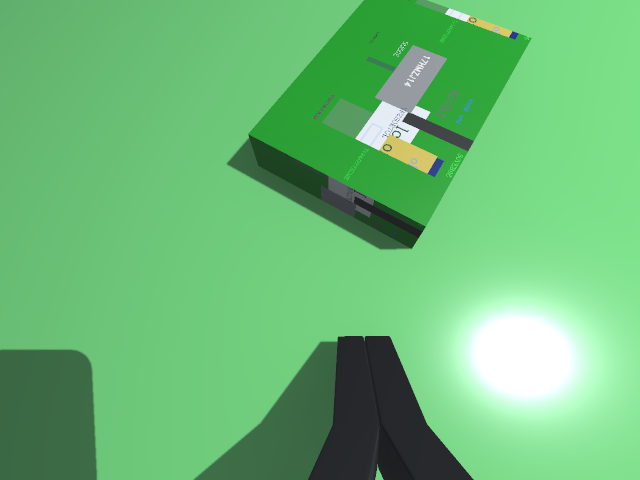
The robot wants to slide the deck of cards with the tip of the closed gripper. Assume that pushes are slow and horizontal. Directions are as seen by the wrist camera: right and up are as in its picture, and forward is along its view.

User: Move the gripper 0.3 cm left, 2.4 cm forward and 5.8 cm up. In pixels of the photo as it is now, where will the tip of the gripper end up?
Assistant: [346, 167]

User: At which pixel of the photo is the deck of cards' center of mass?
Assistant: [393, 102]

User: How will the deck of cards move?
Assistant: It slides, and turns clockwise by about 10° (seen from above).
